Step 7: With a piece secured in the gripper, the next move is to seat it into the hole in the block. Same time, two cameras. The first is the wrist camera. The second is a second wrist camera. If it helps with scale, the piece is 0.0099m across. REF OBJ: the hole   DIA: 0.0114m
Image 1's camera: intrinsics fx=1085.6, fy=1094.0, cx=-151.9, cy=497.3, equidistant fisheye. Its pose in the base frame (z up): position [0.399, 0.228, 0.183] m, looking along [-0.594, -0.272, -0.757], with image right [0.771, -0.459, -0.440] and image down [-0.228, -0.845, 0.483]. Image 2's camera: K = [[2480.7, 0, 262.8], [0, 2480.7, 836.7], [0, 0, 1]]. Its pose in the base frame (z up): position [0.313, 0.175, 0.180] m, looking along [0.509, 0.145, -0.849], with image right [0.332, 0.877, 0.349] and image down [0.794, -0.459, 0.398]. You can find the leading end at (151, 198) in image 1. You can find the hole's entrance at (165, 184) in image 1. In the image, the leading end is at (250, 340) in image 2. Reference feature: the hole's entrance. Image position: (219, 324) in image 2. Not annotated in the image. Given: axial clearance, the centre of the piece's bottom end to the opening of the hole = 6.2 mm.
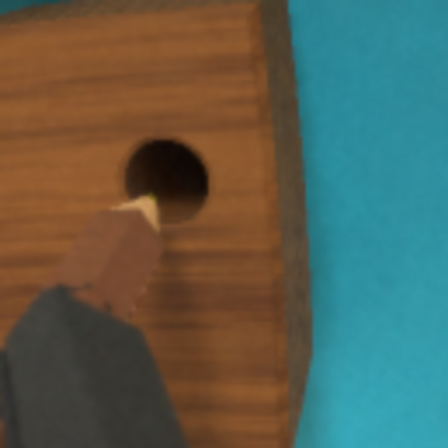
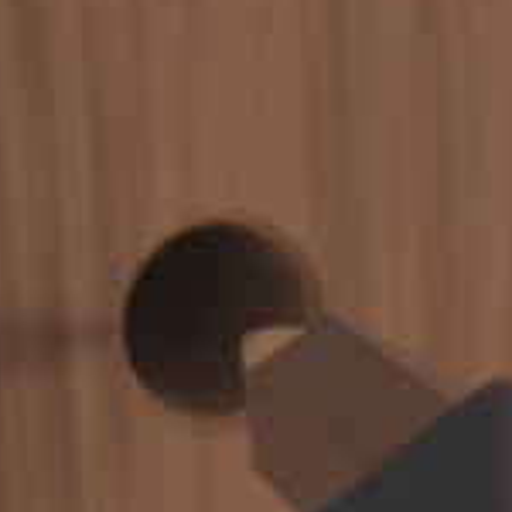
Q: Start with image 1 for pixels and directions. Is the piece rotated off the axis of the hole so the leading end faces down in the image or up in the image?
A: up
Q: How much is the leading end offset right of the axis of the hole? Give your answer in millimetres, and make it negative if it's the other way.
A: 0
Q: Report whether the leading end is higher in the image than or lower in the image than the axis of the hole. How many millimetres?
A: 0 mm
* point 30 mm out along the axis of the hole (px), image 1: (112, 250)
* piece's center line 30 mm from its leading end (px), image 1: (91, 297)
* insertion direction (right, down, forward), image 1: [0.44, -0.48, 0.76]
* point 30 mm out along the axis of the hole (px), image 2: (431, 465)
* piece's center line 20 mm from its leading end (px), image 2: (357, 432)
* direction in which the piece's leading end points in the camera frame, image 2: [-0.26, -0.40, 0.88]
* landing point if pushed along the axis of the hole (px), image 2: (213, 315)
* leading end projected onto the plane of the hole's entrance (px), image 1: (161, 186)
